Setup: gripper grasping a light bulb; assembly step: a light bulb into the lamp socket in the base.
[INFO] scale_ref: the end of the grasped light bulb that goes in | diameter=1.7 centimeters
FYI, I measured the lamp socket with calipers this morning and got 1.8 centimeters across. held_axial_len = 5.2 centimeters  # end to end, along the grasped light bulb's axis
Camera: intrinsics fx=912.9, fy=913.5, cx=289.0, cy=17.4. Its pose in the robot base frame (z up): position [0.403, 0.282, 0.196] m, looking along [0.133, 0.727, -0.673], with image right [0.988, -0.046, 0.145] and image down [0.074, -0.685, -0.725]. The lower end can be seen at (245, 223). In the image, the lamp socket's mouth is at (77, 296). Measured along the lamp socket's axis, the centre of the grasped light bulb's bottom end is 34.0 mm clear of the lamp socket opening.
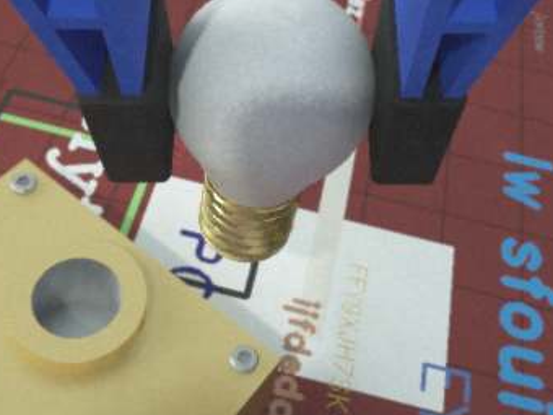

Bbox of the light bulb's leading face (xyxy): [201, 188, 287, 261]
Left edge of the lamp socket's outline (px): (31, 294)
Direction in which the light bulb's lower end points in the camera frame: [-0.15, 0.72, 0.67]
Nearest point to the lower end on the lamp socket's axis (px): (74, 196)
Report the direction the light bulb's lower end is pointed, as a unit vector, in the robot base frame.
[0.00, 0.00, -1.00]
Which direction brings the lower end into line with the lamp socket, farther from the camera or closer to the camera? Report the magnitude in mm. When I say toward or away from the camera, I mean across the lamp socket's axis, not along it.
Farther, 4 mm
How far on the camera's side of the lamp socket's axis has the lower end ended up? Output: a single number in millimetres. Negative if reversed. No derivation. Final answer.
4
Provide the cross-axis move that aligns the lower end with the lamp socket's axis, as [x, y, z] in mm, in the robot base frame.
[-30.1, 4.1, 0.0]
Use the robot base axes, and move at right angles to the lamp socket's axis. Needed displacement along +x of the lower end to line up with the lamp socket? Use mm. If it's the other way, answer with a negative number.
-30
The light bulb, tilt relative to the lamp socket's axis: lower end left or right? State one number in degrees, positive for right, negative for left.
0.0
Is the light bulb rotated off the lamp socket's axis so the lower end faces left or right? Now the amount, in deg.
0.0 degrees
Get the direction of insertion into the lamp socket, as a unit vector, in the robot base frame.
[0.00, 0.00, -1.00]
